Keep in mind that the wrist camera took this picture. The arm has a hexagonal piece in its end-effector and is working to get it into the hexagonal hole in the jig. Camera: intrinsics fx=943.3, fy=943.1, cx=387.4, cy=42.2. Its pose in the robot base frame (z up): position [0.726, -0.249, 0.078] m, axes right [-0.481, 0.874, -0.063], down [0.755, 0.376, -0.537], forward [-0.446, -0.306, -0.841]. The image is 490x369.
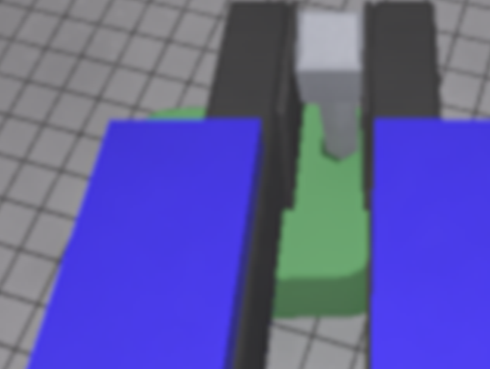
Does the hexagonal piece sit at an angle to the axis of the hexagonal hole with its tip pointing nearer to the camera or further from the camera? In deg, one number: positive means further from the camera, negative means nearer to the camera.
7
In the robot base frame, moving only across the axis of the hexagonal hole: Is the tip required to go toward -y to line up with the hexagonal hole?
Yes
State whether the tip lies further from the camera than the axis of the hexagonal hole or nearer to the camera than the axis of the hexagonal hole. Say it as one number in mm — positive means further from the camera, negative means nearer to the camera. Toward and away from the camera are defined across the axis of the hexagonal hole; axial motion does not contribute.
0
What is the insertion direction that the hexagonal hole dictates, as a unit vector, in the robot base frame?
[0.00, 0.00, -1.00]
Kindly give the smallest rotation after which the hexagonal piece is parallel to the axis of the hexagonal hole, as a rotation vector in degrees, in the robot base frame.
[6, -3, 0]
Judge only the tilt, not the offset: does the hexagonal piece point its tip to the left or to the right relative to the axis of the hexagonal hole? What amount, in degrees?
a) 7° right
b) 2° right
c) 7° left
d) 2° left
d
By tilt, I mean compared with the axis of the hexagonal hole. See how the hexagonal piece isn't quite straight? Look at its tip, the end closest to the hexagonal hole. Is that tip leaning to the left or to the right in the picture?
Left
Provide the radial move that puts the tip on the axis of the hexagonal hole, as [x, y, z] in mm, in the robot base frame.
[0.6, -1.1, 0.0]
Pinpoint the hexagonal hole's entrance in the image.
[337, 145]
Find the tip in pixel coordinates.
[342, 142]
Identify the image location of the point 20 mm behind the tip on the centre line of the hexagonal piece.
[338, 106]
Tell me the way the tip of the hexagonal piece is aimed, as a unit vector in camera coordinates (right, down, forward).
[0.00, 0.45, 0.89]
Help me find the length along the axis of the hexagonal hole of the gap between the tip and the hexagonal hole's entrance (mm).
1
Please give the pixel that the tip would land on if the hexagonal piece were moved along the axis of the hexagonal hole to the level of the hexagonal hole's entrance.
[343, 145]
